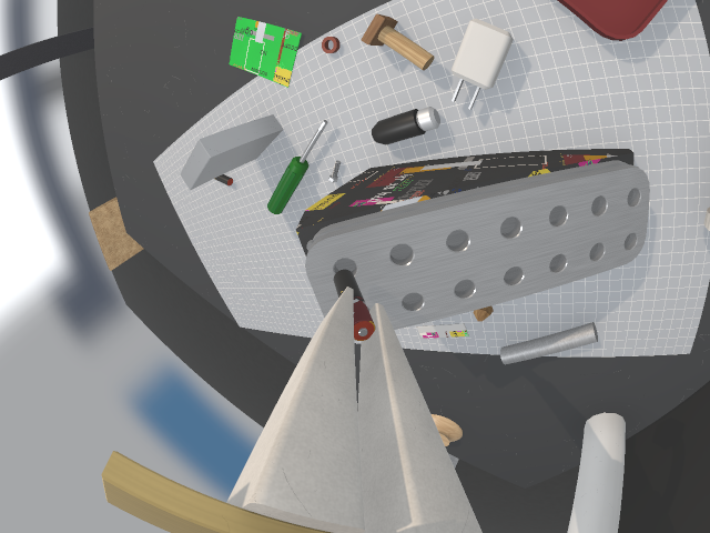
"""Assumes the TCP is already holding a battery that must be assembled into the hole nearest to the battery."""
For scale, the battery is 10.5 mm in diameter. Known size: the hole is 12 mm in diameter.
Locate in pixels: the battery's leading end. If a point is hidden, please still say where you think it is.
(343, 278)
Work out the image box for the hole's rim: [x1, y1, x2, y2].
[334, 259, 356, 279]
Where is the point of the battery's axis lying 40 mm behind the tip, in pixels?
(360, 325)
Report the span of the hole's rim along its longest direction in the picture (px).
23 px
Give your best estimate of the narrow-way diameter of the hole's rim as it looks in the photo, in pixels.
20 px
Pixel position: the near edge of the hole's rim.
(346, 259)
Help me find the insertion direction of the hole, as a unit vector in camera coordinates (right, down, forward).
[0.01, -0.46, 0.89]
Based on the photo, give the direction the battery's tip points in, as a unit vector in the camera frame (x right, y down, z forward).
[-0.20, -0.44, 0.88]
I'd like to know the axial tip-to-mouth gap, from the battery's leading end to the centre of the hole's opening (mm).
7.7 mm
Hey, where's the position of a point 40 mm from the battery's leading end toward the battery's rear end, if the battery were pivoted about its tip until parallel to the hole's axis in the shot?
(339, 328)
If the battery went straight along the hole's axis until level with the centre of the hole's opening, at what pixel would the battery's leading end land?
(344, 271)
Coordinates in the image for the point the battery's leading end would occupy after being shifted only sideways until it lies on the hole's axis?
(344, 276)
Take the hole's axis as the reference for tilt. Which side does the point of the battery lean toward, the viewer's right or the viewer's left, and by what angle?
The viewer's left, 12°
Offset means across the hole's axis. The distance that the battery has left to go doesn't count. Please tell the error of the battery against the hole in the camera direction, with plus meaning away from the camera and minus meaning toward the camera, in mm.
+1.1 mm
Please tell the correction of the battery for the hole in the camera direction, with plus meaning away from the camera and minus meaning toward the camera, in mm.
-1.1 mm
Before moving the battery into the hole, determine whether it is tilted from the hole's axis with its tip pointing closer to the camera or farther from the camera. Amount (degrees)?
Farther, 2°
